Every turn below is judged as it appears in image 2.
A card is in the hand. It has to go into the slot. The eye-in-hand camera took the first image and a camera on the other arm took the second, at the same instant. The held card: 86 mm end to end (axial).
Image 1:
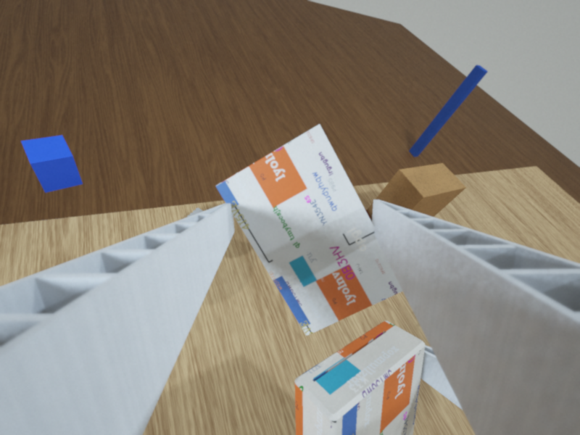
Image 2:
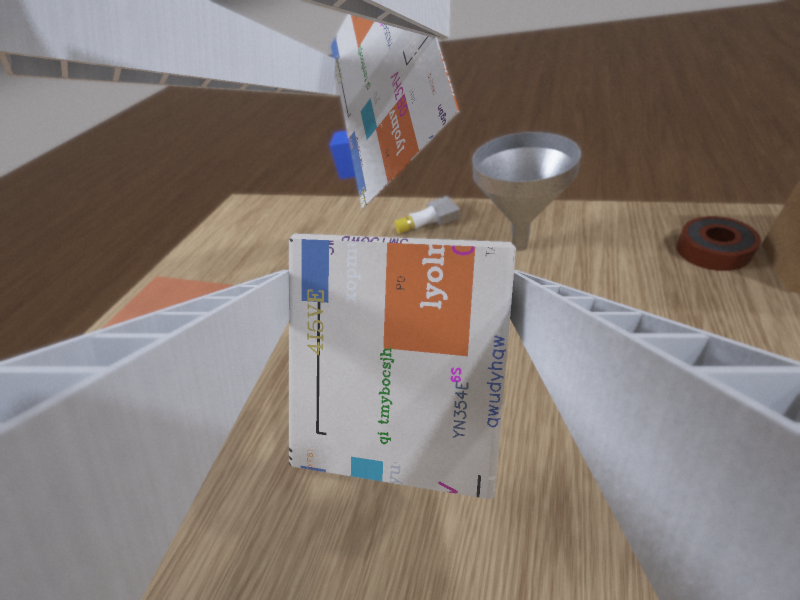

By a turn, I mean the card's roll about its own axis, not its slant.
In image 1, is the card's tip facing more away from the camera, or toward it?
Away

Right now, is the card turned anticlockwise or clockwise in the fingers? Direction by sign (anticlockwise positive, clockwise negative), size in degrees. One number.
2

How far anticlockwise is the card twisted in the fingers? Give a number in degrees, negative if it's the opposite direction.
2
